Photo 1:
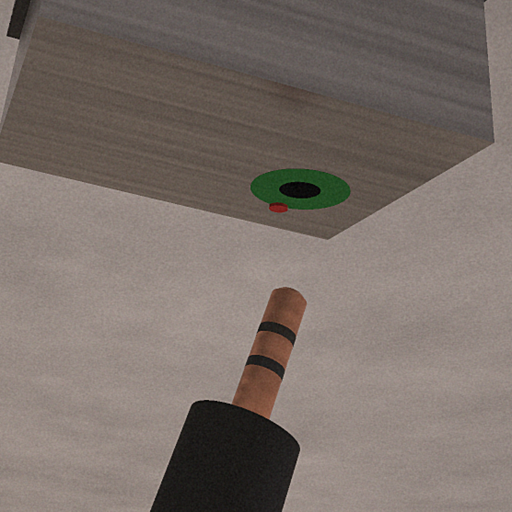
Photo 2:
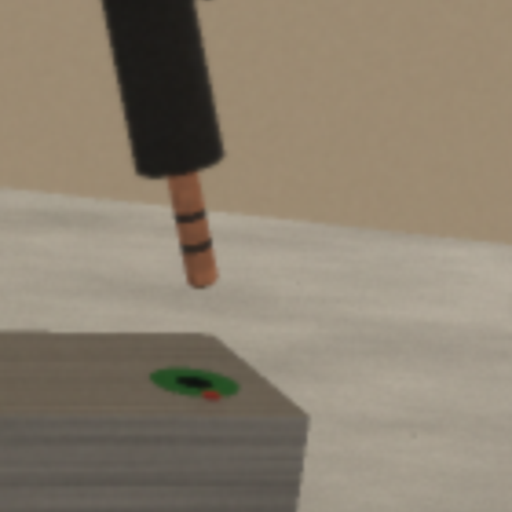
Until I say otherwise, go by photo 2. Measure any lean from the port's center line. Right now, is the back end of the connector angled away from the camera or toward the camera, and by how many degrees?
Toward the camera, 3.5 degrees

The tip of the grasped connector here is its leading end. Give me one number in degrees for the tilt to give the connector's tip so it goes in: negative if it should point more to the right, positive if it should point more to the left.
+18.1°
